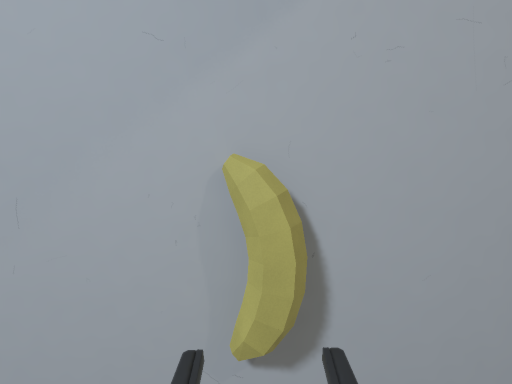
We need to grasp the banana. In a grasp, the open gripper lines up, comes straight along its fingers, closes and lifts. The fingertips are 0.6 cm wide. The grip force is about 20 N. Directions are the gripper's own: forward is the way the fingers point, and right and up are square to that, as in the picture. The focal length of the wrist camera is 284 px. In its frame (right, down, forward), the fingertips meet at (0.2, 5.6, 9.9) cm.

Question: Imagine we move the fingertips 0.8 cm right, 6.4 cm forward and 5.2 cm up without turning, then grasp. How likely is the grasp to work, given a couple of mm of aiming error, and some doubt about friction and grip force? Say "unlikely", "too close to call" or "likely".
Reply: unlikely

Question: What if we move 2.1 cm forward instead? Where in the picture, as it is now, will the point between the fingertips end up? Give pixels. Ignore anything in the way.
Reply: (261, 310)

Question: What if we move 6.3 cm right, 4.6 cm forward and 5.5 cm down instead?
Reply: (374, 354)

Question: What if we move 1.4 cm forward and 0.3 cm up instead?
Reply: (262, 315)

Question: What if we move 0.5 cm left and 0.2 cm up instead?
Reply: (249, 348)

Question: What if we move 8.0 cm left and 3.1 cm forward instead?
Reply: (84, 297)

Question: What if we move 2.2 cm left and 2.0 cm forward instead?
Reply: (209, 313)
